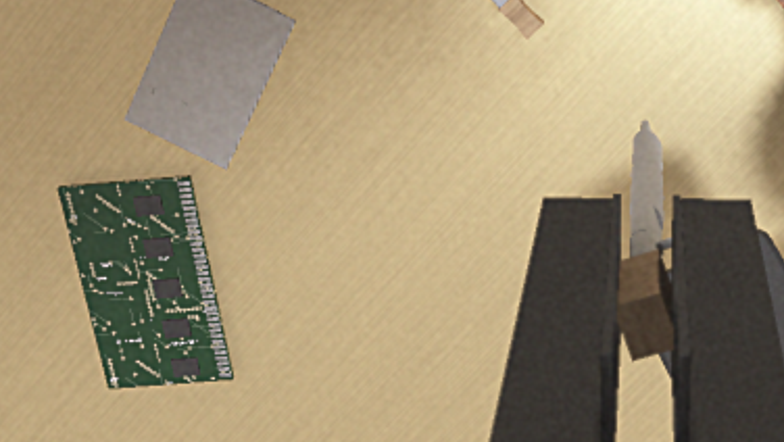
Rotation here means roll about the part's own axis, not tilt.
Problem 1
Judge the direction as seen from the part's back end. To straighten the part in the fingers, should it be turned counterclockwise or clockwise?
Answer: clockwise
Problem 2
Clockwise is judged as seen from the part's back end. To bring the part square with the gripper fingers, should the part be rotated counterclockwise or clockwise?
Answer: clockwise
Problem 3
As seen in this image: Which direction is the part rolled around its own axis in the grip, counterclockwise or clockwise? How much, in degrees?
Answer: counterclockwise, 18.6 deg
